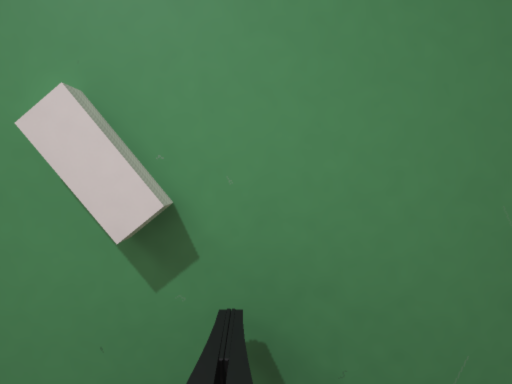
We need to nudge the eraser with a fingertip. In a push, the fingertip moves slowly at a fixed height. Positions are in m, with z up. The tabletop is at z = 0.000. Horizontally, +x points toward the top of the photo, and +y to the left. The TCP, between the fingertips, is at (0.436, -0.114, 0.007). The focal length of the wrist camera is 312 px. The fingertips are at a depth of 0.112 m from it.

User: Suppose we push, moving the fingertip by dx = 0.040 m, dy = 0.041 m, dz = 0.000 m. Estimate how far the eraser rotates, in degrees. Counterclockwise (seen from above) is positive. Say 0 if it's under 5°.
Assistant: -9

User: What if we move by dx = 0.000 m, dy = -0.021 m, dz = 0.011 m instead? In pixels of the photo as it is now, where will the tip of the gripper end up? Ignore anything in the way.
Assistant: (293, 344)
